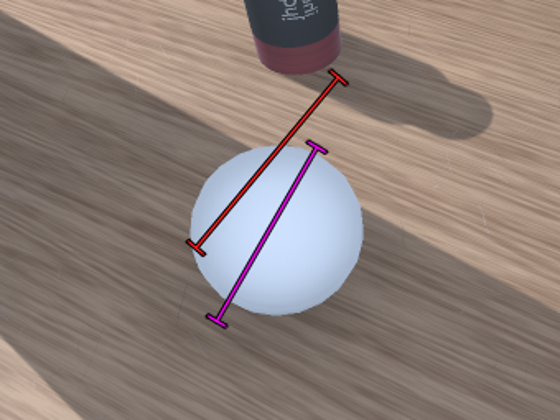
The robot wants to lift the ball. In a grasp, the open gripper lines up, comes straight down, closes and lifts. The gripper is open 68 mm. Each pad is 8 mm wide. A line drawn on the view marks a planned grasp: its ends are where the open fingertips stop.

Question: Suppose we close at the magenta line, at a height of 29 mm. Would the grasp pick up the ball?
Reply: Yes.
